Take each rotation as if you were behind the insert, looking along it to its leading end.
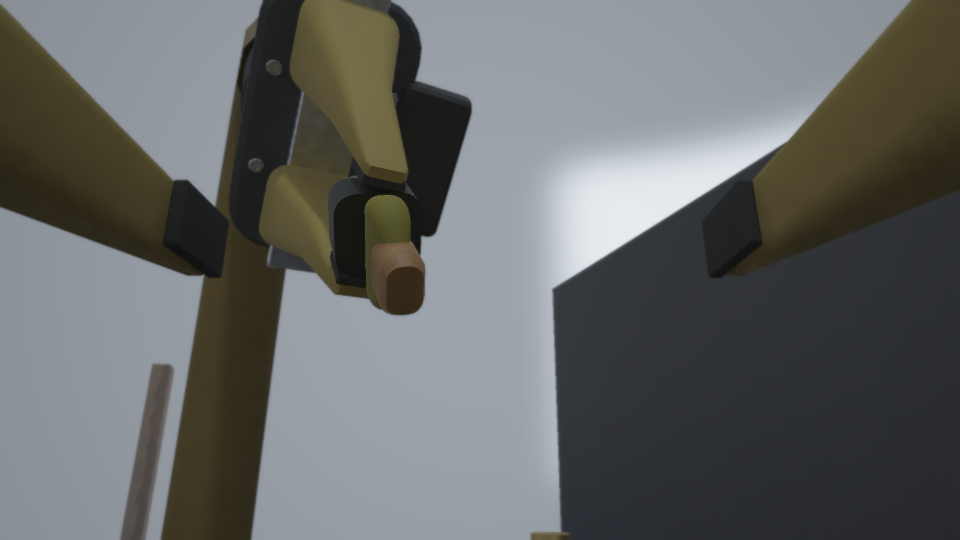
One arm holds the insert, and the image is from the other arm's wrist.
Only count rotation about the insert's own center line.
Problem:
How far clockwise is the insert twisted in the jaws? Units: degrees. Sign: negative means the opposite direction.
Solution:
14
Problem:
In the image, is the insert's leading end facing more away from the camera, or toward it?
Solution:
toward
